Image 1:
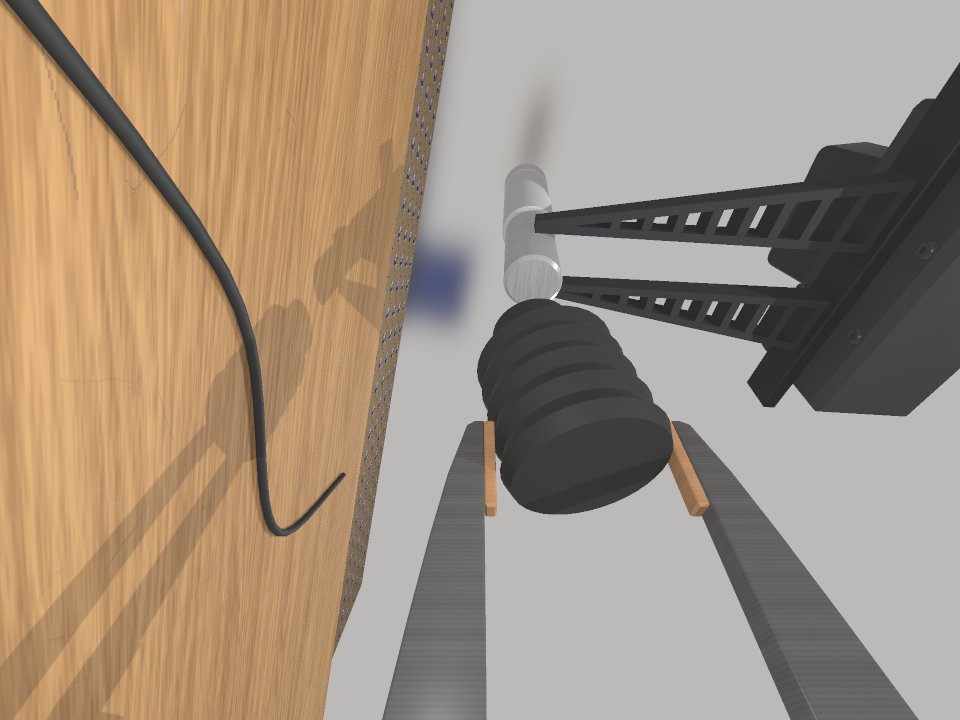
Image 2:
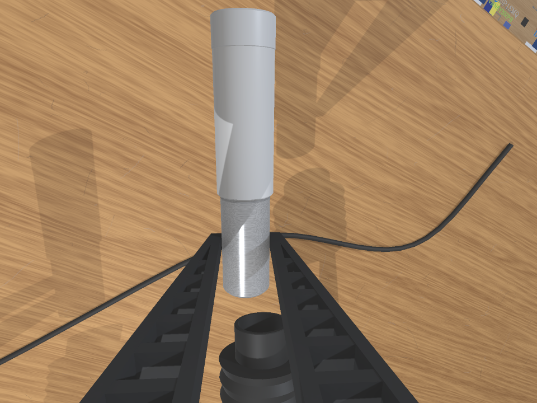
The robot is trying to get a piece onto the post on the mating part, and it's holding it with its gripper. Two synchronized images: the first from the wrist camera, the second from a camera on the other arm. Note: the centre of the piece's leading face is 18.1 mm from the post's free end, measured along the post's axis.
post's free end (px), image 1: (532, 283)
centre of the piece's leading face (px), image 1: (531, 331)
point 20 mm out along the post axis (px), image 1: (535, 317)
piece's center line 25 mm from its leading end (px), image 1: (555, 388)
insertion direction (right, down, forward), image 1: [0.07, -0.65, 0.76]
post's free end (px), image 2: (246, 287)
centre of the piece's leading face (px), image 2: (261, 322)
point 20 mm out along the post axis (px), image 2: (246, 326)
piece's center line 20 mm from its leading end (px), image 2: (262, 365)
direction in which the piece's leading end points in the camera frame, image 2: [-0.02, -1.00, -0.06]
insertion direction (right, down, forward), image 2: [0.01, -0.96, -0.29]
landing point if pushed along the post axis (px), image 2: (261, 286)
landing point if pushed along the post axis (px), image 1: (529, 300)

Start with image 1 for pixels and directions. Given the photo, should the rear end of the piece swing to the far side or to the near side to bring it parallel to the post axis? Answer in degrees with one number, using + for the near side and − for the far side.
3

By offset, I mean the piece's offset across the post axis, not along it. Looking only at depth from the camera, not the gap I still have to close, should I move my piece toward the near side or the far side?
Toward the near side.

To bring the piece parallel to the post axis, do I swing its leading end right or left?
right

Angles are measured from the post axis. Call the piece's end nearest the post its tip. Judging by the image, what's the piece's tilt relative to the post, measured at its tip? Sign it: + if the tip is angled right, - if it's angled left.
-13°
